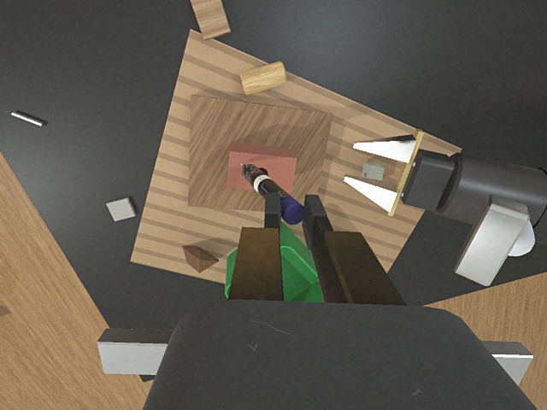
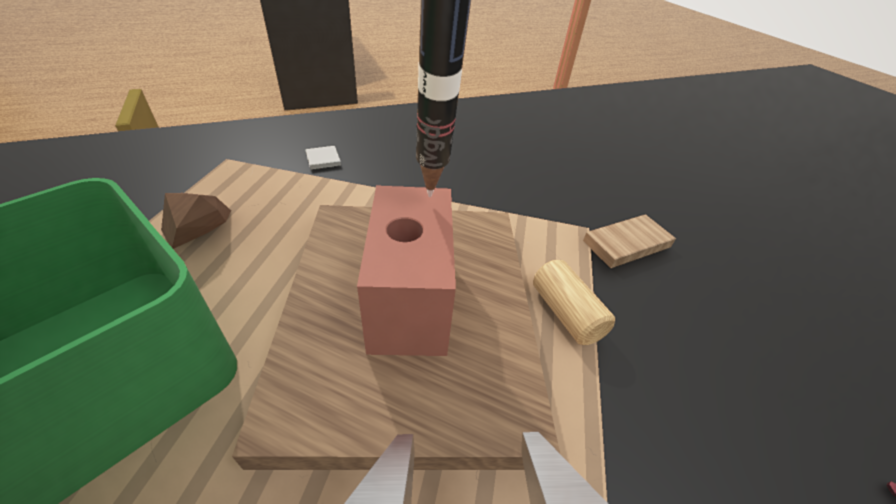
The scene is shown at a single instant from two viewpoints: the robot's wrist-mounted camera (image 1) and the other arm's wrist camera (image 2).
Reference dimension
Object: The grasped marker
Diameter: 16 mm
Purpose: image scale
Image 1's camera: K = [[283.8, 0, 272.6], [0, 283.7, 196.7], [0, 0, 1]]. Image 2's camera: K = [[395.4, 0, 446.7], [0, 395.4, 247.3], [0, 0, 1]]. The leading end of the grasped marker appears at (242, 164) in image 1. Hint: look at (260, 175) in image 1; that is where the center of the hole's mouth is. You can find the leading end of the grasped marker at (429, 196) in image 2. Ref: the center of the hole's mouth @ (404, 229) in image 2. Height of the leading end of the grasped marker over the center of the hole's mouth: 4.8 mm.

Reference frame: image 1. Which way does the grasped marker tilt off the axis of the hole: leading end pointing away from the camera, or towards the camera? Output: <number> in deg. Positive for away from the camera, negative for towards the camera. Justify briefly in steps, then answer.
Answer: Leading end at (242, 164)
50 mm back along its center line: (256, 178)
If it were straight, that would be at (242, 178)
The difference has a component of 2.6 px away from the camera
At about 1.05 px/mm, that's 2.6 / 1.05 = 2.5 mm
Its back end leans asin(2.5 / 50) = 3° that way, so its leading end points towards the camera
Final answer: -3
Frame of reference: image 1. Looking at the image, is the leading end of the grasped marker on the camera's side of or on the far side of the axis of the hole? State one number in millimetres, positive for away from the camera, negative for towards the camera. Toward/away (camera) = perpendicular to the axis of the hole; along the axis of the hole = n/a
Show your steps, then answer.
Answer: Image 1: leading end at (242, 164), hole at (260, 175)
Image 2: leading end at (429, 196), hole at (404, 229)
Let g be the gap along the axis, d the offset away from image 1's camera, and s the offset to the right in image 1
s ≈ -17.8 mm
In image 1 it looks -16.3 mm out along the axis: 0.3 g + 0.95 d + 0.09 s = -16.3
In image 2 it looks 17.3 mm out along the axis: 0.76 g - 0.13 d - 0.64 s = 17.3
Solving: g = 4.9 mm, d = -17.0 mm
Final answer: -17.0
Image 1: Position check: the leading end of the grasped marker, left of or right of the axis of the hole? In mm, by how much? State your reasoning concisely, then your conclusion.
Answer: Leading end at (242, 164), hole at (260, 175)
Gap along the axis ≈ 4.8 mm
Pushed straight in, it lands at (242, 163)
Its miss has a component of 16.3 px left
Scale that way ≈ 0.92 px/mm
Offset = 16.3 / 0.92 = 17.7 mm
Final answer: left, 17.7 mm
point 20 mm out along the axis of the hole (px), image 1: (262, 181)
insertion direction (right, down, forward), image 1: [-0.12, -0.36, 0.92]
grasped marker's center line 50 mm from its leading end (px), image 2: (436, 119)
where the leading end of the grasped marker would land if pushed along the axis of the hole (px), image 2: (429, 203)
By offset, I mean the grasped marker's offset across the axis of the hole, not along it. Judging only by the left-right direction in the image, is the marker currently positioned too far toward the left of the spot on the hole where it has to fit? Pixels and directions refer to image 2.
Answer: No
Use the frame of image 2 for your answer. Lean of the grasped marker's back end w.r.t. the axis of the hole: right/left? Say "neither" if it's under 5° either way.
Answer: neither
